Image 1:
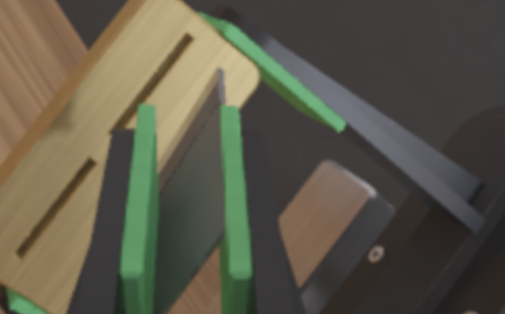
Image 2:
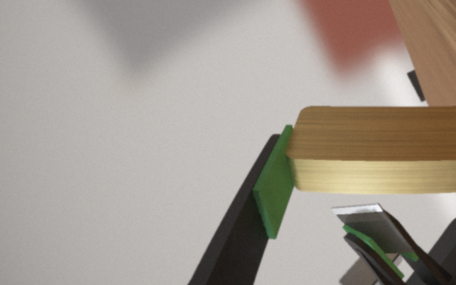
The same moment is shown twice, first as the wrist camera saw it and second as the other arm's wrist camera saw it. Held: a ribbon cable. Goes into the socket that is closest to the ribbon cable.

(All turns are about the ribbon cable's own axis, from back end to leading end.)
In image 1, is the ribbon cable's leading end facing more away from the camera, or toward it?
away
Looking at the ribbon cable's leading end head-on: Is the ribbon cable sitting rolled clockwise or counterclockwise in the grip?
counterclockwise
